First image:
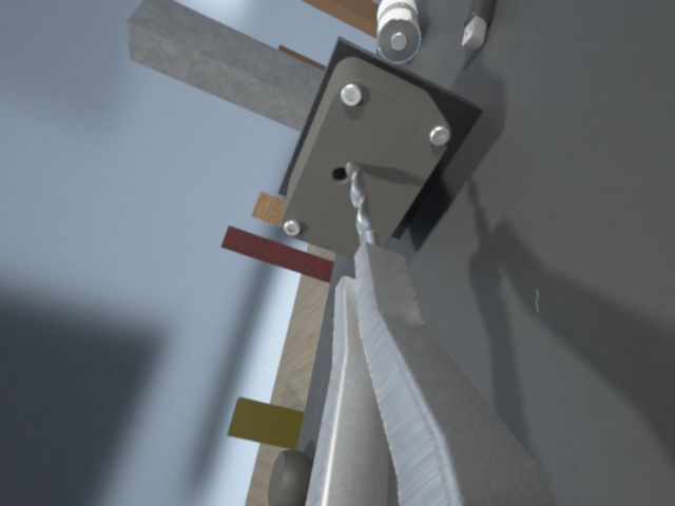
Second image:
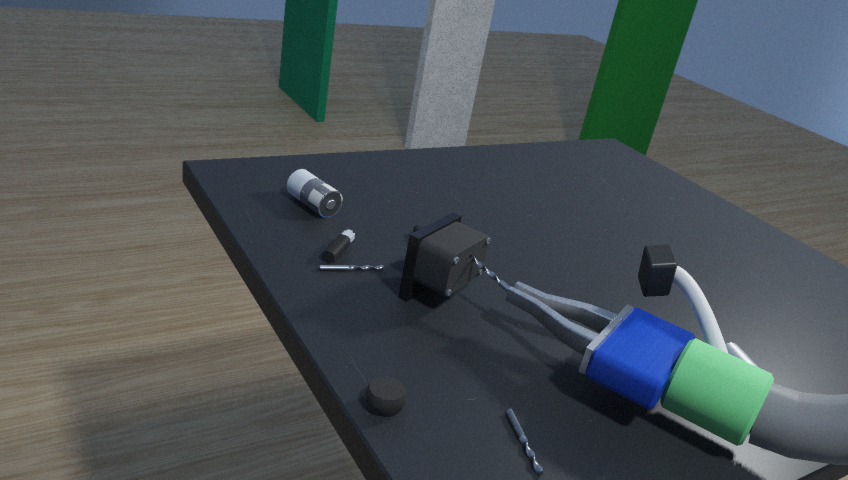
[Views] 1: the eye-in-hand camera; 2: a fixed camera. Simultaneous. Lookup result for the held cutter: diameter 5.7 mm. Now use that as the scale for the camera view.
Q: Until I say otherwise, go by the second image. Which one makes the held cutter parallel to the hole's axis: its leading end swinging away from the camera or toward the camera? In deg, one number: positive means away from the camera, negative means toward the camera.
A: -2
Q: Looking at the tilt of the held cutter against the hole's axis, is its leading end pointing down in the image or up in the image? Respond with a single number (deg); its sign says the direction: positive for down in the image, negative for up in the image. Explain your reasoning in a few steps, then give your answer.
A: Leading end at x=473, y=258
30 mm back along its center line: x=496, y=278
If it were straight, that would be at x=500, y=271
The difference has a component of 7.9 px down in the image
At about 1.1 px/mm, that's 7.9 / 1.1 = 7.2 mm
Its back end leans asin(7.2 / 30) = 14° that way, so its leading end points up in the image
So: -14
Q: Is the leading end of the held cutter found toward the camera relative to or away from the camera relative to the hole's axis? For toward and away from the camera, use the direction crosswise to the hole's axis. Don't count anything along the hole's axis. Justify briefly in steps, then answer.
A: The second image: leading end at x=473, y=258, hole at x=469, y=258
The first image: leading end at x=352, y=166, hole at x=340, y=175
Let g be the gap along the axis, d the offset away from the second image's camera, and s the offset downward in the second image
s ≈ -0.9 mm
In the second image it looks 2.9 mm out along the axis: 0.93 g + 0.38 d = 2.9
In the first image it looks 4.4 mm across the axis (right is positive): 0.83 d + 0.56 s = 4.4
Solving: g = 0.7 mm, d = 5.9 mm
So: away
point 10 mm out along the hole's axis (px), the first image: x=341, y=188
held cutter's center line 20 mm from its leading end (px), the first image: x=360, y=202
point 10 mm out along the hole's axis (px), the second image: x=479, y=262
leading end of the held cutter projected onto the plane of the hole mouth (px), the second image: x=472, y=258
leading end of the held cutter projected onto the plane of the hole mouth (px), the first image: x=352, y=165
